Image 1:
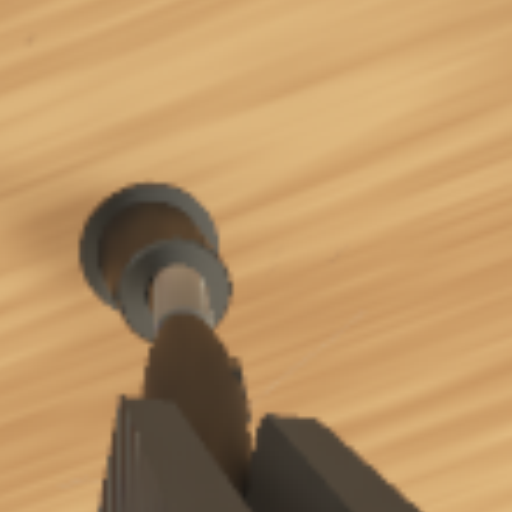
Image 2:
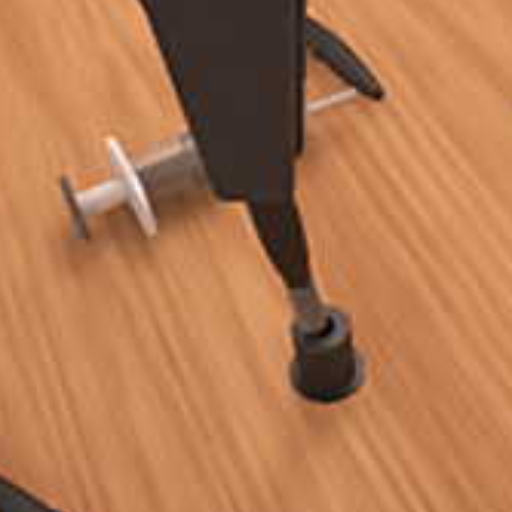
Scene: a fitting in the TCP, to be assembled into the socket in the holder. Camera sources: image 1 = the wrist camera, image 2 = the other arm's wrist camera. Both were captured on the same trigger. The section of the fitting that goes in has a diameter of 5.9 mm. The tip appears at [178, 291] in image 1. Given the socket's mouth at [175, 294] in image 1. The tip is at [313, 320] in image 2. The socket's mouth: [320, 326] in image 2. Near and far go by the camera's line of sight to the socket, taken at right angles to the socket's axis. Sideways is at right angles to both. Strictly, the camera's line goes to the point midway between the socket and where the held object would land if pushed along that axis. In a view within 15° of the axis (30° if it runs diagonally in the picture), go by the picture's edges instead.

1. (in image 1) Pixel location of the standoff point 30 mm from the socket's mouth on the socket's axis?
[243, 407]

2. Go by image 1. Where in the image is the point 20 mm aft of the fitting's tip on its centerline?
[185, 345]

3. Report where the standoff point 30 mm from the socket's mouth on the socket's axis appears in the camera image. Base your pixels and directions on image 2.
[305, 226]

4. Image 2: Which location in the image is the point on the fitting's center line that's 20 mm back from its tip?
[295, 271]

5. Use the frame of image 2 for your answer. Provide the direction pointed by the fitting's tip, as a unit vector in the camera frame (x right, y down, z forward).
[0.06, 0.52, 0.85]

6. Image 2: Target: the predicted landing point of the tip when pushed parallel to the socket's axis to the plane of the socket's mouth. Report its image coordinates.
[314, 327]

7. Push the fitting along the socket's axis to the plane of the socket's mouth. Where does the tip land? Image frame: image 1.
[174, 283]

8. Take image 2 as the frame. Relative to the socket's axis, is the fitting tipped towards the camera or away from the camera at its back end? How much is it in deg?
9.5° towards

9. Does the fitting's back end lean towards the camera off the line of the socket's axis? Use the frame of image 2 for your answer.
Yes
